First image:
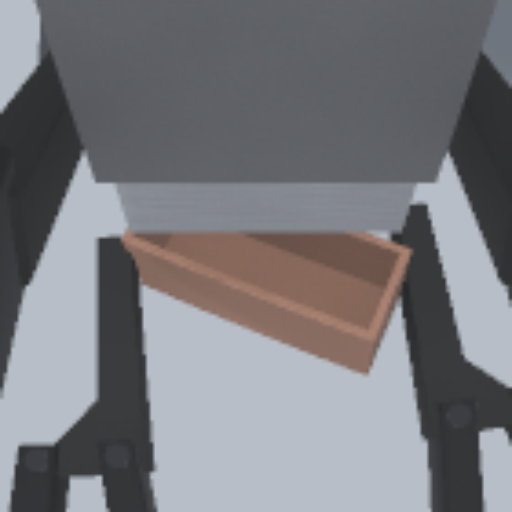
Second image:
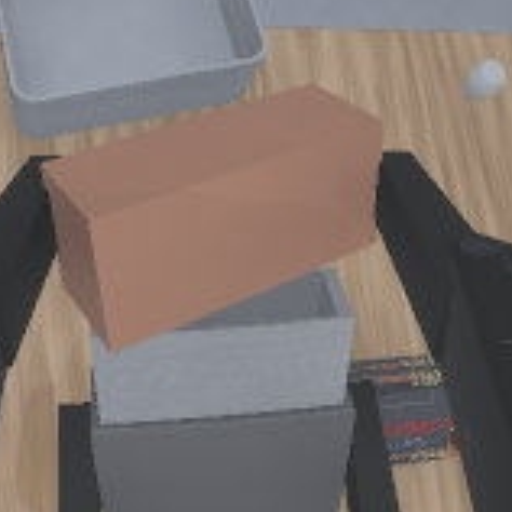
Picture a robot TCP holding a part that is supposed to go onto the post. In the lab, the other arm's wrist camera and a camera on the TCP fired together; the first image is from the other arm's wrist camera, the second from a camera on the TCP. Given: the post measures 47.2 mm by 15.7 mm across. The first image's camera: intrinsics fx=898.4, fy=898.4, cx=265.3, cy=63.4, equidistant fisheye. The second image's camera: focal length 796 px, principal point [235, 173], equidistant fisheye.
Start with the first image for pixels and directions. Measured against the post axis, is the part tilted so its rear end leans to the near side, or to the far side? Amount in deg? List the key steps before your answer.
Leading end at [264, 245]
20 mm back along its center line: [269, 283]
If it were straight, that would be at [264, 283]
The difference has a component of 0.1 px to the far side
At about 4.52 px/mm, that's 0.1 / 4.52 = 0.0 mm
Its rear end leans asin(0.0 / 20) = 0° that way
So: 0°
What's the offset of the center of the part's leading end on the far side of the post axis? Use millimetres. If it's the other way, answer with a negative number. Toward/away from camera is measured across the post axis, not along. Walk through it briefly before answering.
The first image: leading end at [264, 245], post at [265, 192]
The second image: leading end at [224, 267], post at [219, 301]
Let g be the gap along the axis, d the offset away from the first image's camera, and s the offset to the right in the first image
s ≈ -0.2 mm
In the first image it looks 9.9 mm out along the axis: 0.45 g - 0.89 d = 9.9
In the second image it looks 5.8 mm out along the axis: 0.79 g + 0.61 d - 0.07 s = 5.8
Solving: g = 11.4 mm, d = -5.3 mm
So: -5.3
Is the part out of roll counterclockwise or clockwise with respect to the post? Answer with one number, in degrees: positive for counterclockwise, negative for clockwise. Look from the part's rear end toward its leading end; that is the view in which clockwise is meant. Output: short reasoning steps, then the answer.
Across its leading end, its midline runs from [144, 197] to [393, 294]
Matched to the post, that would run from [128, 246] to [402, 241]
So it's rolled about 24° counterclockwise
So: 24
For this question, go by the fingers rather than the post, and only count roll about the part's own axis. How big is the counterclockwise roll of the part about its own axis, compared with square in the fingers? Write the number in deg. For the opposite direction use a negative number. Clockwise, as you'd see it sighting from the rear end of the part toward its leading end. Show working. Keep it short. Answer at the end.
Across its leading end, its midline runs from [144, 197] to [393, 294]
Square in the fingers, that would run from [128, 260] to [400, 227]
So it's rolled about 31° counterclockwise
So: 31
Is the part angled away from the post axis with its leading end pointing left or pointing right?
left
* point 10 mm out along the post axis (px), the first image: [265, 216]
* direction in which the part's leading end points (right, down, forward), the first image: [-0.05, -0.57, -0.82]
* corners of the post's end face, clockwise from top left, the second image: [90, 283], [334, 267], [355, 317], [89, 337]
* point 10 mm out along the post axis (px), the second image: [219, 256]
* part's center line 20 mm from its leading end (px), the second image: [218, 163]
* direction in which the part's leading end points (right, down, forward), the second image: [0.04, 0.87, 0.49]
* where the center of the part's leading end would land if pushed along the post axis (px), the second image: [223, 319]
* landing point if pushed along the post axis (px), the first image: [264, 219]
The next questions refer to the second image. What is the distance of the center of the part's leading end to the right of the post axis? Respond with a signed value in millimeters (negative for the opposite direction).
0.9
